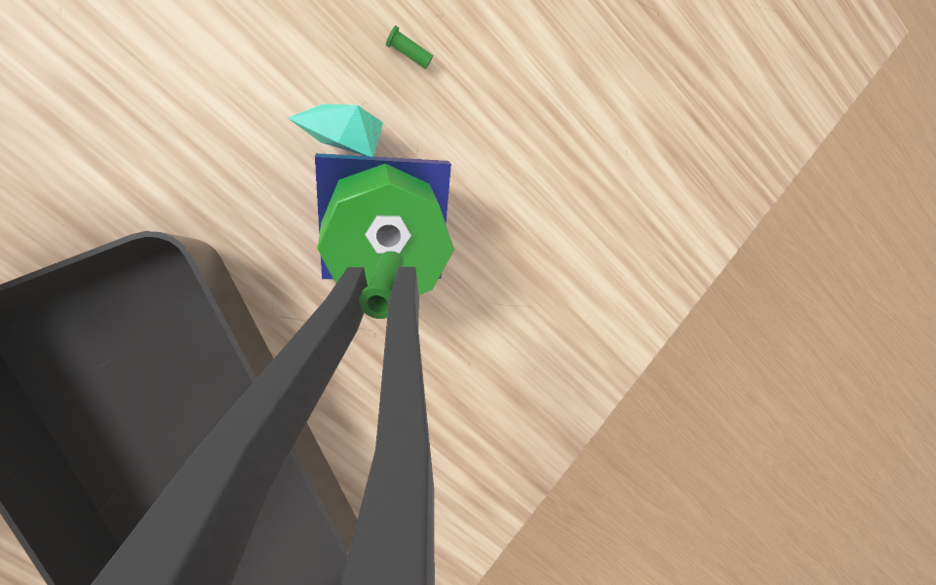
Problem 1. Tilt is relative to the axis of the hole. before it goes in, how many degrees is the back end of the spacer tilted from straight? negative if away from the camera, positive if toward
-4°
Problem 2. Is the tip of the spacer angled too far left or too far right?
Too far right
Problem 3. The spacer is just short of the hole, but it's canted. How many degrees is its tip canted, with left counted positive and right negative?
-15°
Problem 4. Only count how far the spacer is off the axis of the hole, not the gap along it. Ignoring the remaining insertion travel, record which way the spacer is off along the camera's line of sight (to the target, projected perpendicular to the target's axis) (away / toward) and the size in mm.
Toward, 5.2 mm
